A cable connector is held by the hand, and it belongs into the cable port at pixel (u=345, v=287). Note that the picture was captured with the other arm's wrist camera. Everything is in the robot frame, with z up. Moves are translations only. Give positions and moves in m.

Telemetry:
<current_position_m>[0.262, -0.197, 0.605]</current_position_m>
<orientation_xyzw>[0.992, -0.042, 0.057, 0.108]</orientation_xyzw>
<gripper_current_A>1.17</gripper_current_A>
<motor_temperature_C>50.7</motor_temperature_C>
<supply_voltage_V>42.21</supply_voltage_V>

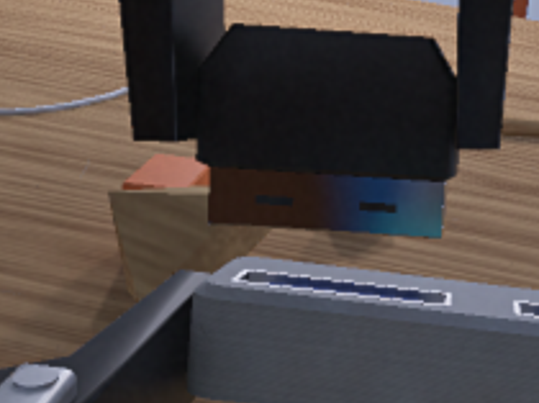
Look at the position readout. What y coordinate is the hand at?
-0.197 m
